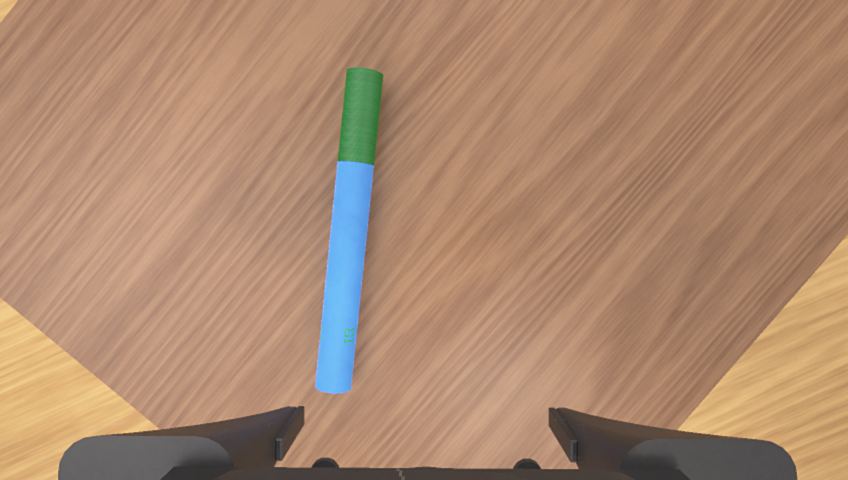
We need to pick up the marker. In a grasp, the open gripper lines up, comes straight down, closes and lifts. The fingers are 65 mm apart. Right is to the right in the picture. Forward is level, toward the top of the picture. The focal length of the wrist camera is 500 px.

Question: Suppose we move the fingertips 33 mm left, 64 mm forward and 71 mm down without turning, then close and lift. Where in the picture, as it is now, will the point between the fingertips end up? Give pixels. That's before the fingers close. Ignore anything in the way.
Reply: [345, 192]

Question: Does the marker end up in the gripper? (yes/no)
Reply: no
